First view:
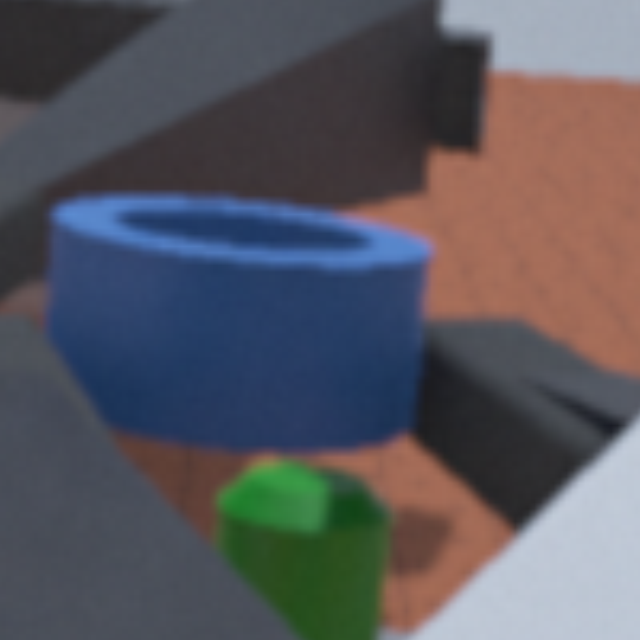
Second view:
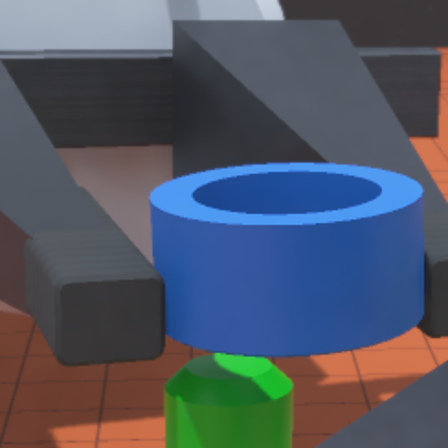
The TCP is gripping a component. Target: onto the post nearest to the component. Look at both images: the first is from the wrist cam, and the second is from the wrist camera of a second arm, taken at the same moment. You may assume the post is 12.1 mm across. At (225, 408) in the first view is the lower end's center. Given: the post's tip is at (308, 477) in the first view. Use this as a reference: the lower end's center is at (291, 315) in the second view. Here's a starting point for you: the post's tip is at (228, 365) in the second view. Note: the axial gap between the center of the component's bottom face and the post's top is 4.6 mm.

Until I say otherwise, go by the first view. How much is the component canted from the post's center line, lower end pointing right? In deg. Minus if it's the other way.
-2

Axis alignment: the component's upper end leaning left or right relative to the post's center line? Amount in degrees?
2 degrees right
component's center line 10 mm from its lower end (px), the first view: (240, 262)
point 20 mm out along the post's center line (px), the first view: (328, 185)
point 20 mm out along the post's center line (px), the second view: (227, 160)
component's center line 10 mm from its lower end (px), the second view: (288, 215)
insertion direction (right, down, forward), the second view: [-0.04, 0.97, 0.26]
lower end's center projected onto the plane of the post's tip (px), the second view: (291, 361)
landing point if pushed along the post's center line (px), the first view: (220, 474)

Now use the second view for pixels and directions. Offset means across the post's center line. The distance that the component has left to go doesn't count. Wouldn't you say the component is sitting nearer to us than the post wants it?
No
